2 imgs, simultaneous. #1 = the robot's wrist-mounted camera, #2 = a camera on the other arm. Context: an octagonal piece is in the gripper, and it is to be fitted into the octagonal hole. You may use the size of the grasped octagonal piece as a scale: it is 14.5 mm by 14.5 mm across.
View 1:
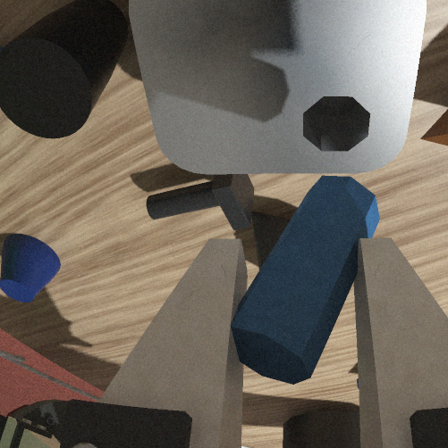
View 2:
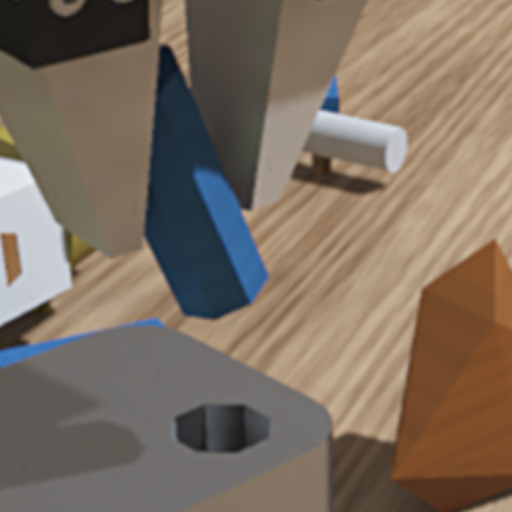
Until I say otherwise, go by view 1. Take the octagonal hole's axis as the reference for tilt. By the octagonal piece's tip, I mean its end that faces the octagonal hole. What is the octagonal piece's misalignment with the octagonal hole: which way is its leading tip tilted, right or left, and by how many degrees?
Right, 23 degrees
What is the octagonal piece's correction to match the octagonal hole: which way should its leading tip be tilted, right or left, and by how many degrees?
Left, 23 degrees
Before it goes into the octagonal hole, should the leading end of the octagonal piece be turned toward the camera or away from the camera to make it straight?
toward
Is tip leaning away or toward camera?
away
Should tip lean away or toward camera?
toward
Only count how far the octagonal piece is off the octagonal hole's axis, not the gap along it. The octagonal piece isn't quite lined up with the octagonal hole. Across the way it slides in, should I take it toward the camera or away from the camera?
toward
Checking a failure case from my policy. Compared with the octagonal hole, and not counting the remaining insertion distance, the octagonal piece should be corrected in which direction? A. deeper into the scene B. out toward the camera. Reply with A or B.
B
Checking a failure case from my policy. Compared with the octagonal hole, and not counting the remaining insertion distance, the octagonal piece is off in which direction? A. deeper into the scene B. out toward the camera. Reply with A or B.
A
